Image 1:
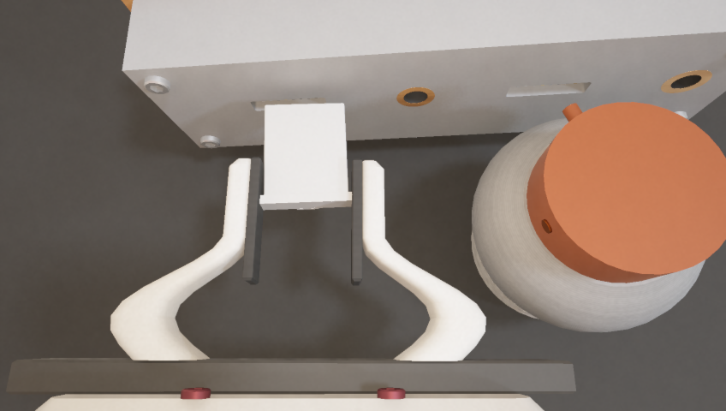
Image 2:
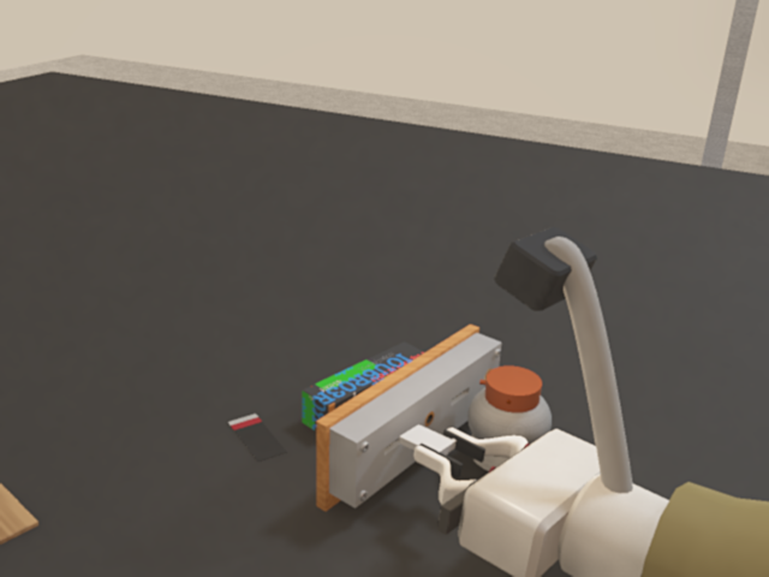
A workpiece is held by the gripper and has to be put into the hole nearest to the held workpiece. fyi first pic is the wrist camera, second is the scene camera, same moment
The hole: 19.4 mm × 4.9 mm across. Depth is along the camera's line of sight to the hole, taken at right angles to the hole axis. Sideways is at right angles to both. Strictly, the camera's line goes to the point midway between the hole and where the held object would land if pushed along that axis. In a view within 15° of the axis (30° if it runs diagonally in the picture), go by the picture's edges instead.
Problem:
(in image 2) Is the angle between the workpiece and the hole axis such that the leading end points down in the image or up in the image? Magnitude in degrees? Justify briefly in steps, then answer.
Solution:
Leading end at (408, 433)
20 mm back along its center line: (438, 447)
If it were straight, that would be at (437, 448)
The difference has a component of 0.8 px up in the image
At about 1.84 px/mm, that's 0.8 / 1.84 = 0.4 mm
Its back end leans asin(0.4 / 20) = 1° that way, so its leading end points down in the image
=> Down, 1°

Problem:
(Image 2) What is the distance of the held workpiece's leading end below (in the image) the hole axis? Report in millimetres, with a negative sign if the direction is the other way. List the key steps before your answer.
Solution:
Leading end at (408, 433), hole at (395, 443)
Gap along the axis ≈ 4.7 mm
Pushed straight in, it lands at (401, 430)
Its miss has a component of 15.0 px up in the image
Scale that way ≈ 1.8 px/mm
Offset = 15.0 / 1.8 = 8.3 mm
=> -8.3

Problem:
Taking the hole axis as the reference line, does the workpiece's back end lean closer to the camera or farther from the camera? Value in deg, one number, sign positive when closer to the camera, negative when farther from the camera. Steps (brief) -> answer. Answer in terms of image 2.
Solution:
Leading end at (408, 433)
20 mm back along its center line: (438, 447)
If it were straight, that would be at (437, 448)
The difference has a component of 0.5 px farther from the camera
At about 0.8 px/mm, that's 0.5 / 0.8 = 0.6 mm
Its back end leans asin(0.6 / 20) = 2° that way, so its leading end points closer to the camera
=> -2

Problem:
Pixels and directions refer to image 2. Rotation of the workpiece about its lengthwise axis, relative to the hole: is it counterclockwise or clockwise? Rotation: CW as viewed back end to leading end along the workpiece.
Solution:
Clockwise
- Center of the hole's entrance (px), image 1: (289, 104)
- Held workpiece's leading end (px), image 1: (305, 107)
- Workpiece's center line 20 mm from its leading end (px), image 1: (306, 185)
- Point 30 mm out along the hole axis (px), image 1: (285, 215)
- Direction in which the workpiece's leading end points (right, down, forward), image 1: [-0.05, -0.95, 0.30]
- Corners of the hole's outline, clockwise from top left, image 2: (384, 448), (406, 432), (405, 439), (384, 455)
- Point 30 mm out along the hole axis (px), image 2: (438, 466)
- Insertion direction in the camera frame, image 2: [-0.78, -0.30, 0.55]
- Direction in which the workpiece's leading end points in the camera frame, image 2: [-0.80, -0.29, 0.53]
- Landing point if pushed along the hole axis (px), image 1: (305, 90)

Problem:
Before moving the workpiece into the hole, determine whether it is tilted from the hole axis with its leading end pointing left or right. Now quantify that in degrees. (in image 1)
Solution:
Left, 2°
